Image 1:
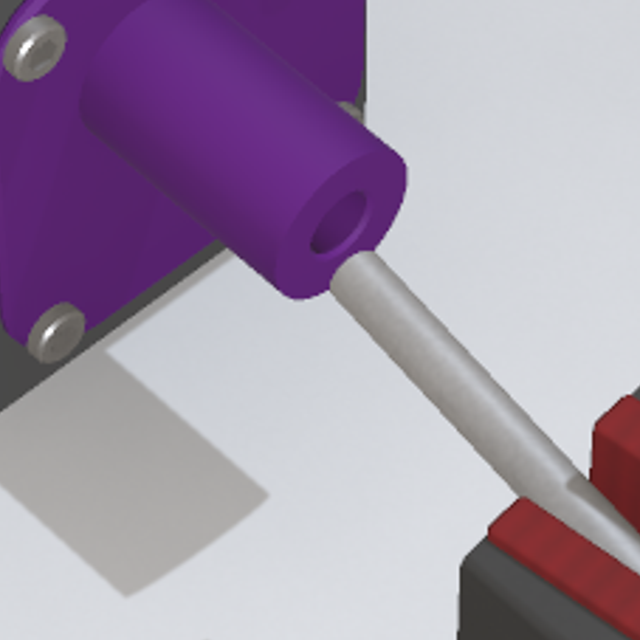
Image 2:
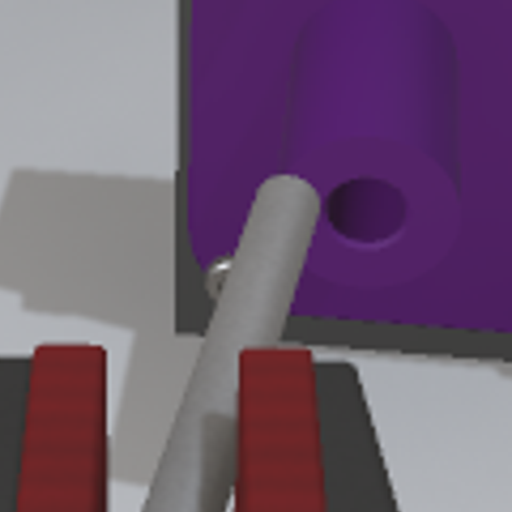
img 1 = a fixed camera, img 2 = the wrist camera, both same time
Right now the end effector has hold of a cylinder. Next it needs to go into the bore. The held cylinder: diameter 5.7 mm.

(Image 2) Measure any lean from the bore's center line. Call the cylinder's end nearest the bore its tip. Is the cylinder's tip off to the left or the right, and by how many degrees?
The right, 7.1°

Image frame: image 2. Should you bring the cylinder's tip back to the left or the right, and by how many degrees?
The left, 7.1°

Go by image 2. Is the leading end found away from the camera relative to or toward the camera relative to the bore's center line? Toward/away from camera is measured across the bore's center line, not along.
toward

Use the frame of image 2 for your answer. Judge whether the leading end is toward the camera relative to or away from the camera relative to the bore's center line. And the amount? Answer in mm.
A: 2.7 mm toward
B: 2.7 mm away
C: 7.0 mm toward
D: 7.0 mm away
C

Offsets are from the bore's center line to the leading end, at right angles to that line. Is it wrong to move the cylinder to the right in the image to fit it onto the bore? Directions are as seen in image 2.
No
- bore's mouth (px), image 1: (341, 225)
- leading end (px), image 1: (354, 274)
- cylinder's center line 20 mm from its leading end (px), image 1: (482, 412)
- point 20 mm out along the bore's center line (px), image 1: (486, 346)
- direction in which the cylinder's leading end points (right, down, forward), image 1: [-0.60, -0.67, 0.45]
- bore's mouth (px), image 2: (366, 214)
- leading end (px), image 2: (288, 202)
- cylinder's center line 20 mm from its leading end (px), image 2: (241, 340)
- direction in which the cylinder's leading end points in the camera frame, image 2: [0.29, -0.55, 0.79]
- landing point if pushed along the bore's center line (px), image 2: (294, 146)
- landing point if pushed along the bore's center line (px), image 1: (287, 218)

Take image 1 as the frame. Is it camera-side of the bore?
Yes.

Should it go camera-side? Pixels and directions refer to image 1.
No.

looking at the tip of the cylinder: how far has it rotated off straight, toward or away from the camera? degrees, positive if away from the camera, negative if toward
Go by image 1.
+3.5°

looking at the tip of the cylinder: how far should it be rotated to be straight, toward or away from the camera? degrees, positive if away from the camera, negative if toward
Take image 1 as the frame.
-3.5°
